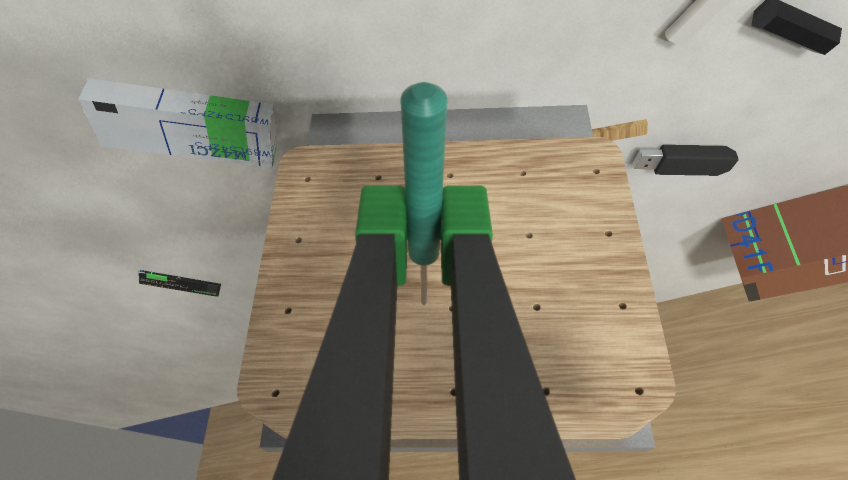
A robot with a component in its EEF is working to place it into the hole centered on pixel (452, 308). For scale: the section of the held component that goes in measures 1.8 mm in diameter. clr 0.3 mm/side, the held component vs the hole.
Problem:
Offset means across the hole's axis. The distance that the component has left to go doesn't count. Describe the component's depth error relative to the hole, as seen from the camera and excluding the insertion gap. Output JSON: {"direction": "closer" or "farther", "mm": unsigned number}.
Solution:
{"direction": "closer", "mm": 3.8}
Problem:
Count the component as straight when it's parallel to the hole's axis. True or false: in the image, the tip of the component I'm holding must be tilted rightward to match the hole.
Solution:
True
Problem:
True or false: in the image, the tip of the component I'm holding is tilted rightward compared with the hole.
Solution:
False
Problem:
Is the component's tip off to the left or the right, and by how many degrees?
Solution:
The left, 3.2°
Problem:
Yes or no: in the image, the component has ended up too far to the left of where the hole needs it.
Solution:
Yes
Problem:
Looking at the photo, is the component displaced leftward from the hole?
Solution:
Yes
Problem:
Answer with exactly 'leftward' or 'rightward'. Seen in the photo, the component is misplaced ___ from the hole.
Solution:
leftward
